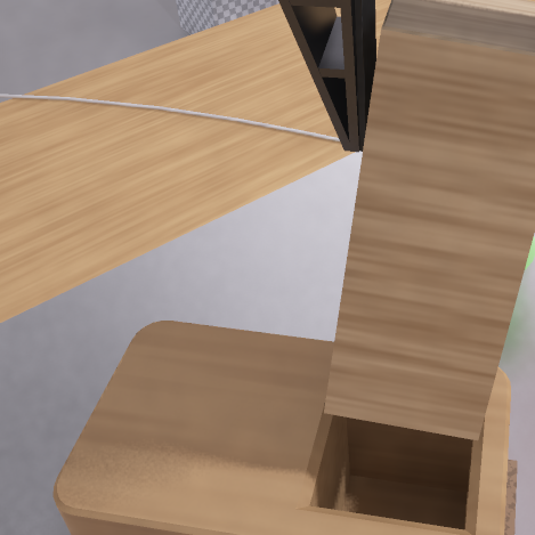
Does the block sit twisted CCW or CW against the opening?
It sits twisted 3° CCW.
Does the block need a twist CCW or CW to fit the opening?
It needs a 3° twist CW.
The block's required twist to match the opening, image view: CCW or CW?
CW
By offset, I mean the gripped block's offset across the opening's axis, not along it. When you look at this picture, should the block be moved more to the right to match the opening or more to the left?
left
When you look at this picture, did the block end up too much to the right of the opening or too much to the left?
right
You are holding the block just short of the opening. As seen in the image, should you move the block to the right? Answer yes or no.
No
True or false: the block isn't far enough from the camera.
False
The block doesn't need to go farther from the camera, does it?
No, it doesn't.
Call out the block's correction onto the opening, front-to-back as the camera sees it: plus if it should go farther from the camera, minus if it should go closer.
-7.7 mm
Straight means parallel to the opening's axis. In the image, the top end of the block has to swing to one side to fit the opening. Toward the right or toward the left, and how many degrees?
Toward the left, 9°
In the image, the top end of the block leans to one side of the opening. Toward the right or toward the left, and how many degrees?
Toward the right, 9°
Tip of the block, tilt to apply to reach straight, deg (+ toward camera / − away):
-11°
